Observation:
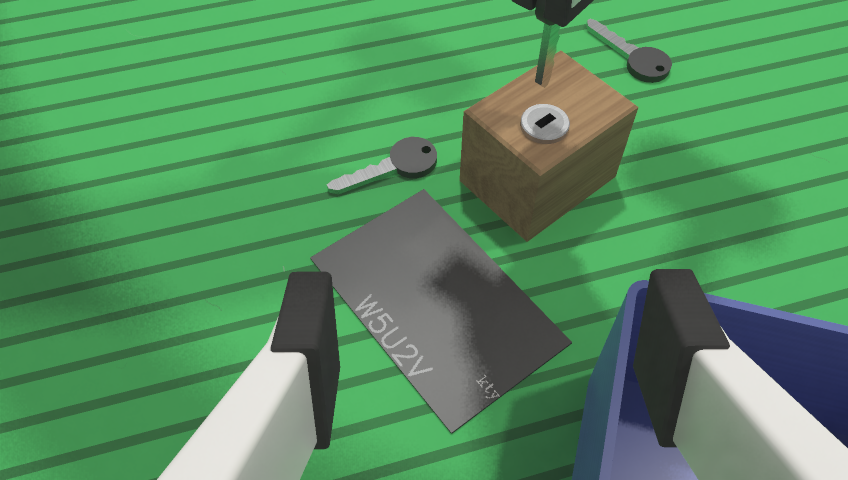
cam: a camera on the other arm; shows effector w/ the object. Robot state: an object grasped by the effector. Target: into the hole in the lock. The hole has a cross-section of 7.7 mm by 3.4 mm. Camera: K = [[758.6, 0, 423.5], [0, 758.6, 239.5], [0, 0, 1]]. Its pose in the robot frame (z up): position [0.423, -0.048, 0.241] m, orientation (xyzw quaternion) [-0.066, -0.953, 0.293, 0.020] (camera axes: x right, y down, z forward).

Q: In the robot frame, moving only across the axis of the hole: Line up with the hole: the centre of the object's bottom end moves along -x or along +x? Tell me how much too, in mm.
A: -x, 1 mm
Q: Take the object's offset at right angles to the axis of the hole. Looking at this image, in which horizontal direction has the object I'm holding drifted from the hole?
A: To the left.
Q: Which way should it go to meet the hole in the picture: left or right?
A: Right
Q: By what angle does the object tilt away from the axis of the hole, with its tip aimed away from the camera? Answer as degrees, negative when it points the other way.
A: 0
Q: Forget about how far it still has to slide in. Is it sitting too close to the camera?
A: No
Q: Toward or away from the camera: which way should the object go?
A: Toward the camera
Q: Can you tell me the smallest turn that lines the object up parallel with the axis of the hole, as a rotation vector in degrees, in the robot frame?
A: [0, 0, 0]
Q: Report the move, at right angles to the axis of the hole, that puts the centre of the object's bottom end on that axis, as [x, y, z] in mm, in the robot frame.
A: [-1.5, 4.9, 0.0]
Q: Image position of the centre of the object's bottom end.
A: (542, 84)
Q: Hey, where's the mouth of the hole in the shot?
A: (545, 120)
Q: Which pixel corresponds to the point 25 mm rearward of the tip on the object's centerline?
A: (553, 26)
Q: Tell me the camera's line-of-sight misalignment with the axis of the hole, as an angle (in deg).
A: 44 deg
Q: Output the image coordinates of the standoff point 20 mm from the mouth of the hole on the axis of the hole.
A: (553, 78)
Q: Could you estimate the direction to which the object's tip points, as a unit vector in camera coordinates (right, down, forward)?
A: [0.00, 0.56, 0.83]
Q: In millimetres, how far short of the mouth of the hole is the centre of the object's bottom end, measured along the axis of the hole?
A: 13 mm
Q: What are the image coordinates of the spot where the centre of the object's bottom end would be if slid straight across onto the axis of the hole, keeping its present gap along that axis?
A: (550, 94)
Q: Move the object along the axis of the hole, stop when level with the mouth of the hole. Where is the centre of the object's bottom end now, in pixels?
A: (538, 111)
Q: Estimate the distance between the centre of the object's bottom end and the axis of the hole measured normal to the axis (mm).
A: 5 mm
